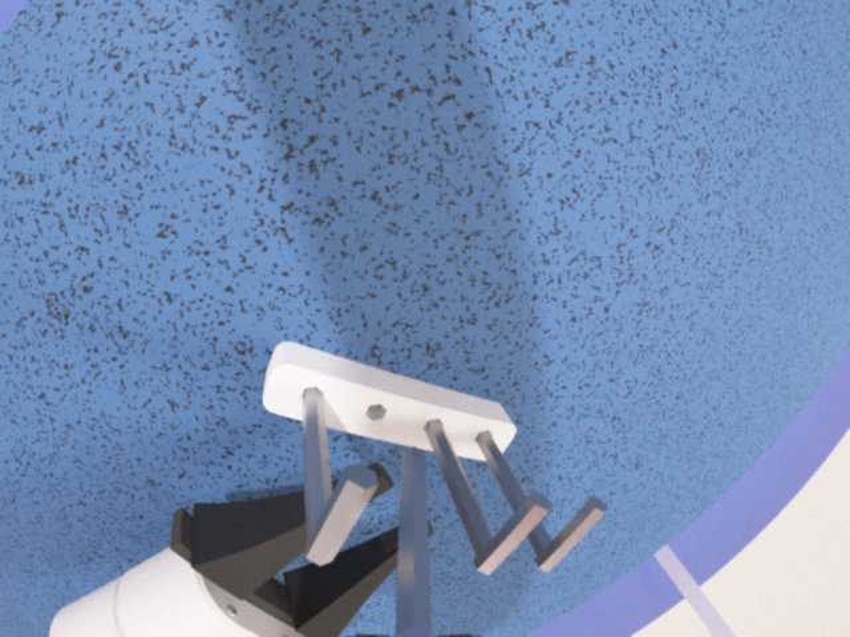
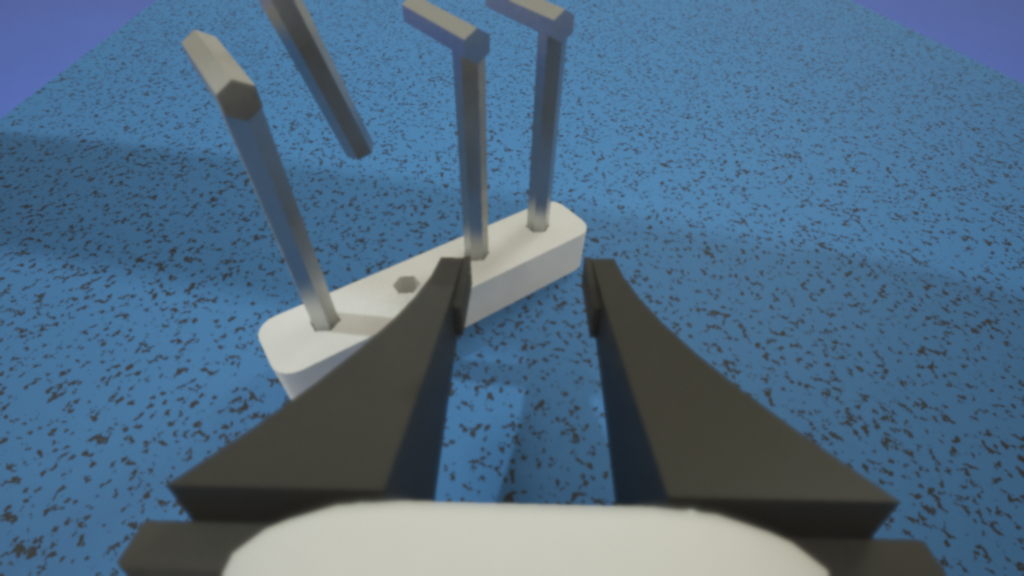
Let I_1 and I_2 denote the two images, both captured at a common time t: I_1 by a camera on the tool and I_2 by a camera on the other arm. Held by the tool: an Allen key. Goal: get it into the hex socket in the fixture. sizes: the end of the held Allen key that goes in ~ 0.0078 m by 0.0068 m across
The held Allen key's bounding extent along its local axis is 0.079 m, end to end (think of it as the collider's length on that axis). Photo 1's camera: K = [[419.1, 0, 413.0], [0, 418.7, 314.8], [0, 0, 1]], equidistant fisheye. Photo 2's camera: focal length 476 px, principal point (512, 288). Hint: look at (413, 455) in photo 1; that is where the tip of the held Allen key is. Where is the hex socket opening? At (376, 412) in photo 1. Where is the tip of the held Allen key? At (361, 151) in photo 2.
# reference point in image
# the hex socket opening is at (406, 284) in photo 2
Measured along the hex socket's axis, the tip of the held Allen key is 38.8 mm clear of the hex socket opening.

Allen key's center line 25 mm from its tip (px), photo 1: (413, 516)
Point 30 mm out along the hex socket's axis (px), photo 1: (390, 466)
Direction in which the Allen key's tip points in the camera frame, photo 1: [0.00, -0.32, 0.95]
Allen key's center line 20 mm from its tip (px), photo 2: (324, 81)
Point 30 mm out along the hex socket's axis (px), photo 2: (391, 203)
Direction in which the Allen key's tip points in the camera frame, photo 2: [0.17, 0.57, 0.80]
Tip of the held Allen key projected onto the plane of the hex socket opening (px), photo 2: (385, 260)
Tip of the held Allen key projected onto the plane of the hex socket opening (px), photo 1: (389, 384)
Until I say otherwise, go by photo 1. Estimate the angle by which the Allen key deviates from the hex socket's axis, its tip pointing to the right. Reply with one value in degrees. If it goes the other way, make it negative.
12
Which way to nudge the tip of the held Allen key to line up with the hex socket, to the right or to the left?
Left
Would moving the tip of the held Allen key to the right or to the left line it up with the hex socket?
Left
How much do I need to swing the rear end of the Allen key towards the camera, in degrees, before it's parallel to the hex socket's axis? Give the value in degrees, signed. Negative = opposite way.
-8
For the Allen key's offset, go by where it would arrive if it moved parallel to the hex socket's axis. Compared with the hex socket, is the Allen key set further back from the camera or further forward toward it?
Further forward
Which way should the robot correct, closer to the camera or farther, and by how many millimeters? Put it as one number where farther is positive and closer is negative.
+11.1 mm
